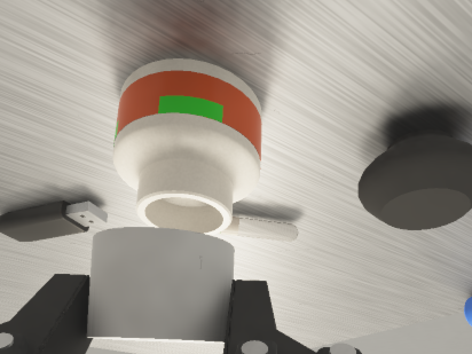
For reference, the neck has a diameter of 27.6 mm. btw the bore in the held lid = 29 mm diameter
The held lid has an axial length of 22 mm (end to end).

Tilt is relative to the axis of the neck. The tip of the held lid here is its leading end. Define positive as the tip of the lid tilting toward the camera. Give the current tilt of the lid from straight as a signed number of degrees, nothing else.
12

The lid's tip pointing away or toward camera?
toward

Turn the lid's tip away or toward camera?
away

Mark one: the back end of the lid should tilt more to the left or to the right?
left

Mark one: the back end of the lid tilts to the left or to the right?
right

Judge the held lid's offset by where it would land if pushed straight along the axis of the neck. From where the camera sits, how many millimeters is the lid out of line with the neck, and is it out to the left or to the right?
4.1 mm, to the left

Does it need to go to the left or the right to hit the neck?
right

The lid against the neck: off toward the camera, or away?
toward the camera

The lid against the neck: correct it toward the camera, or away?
away
